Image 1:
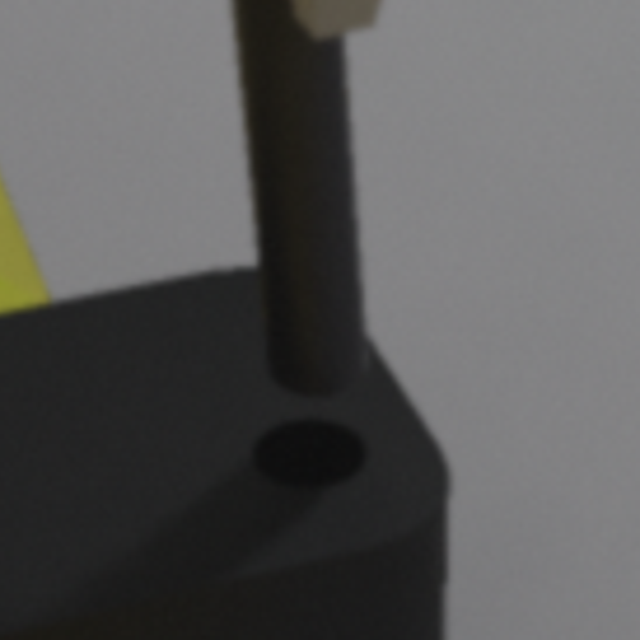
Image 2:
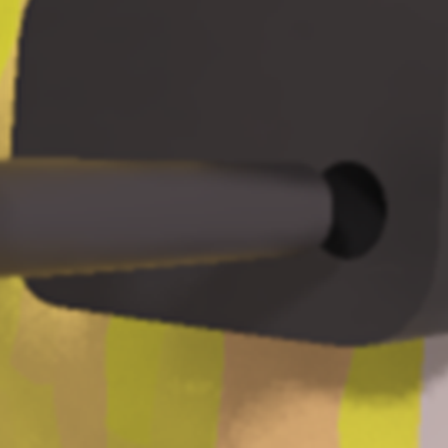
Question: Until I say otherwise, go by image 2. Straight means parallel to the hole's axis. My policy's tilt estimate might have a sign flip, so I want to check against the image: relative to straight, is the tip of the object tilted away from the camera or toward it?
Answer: The tip is tilted toward the camera.
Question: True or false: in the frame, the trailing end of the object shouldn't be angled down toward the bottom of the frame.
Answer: True
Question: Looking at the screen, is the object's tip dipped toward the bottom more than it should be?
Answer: No
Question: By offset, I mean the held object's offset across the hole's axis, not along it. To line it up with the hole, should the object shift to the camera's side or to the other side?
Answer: the other side
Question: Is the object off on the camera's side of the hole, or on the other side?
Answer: the camera's side
